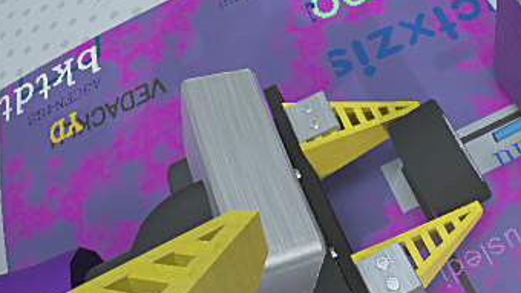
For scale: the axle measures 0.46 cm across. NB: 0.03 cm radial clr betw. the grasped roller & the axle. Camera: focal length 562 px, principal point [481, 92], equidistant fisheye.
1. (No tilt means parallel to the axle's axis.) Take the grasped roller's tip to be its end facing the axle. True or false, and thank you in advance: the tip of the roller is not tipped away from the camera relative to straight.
True
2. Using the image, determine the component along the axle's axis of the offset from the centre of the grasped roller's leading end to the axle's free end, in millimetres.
14 mm
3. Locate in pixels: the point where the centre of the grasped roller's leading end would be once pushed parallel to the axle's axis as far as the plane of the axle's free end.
[494, 130]
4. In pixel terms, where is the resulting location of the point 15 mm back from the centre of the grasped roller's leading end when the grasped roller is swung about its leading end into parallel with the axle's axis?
[428, 164]
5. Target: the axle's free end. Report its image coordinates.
[494, 137]
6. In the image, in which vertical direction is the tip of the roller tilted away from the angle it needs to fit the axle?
Up
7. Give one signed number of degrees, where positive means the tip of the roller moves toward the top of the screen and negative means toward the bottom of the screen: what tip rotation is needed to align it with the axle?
-4
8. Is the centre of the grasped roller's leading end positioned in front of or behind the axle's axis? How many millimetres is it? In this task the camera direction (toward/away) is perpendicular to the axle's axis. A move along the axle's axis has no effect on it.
Unclear from this view: probably between 12 mm in front and 1 mm in front. I'd look again from closer, or from another side.
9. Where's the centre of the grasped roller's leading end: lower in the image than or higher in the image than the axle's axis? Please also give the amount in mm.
Higher, 2 mm
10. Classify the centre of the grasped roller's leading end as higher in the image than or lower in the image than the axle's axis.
Higher
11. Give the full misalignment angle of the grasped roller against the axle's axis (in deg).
14°
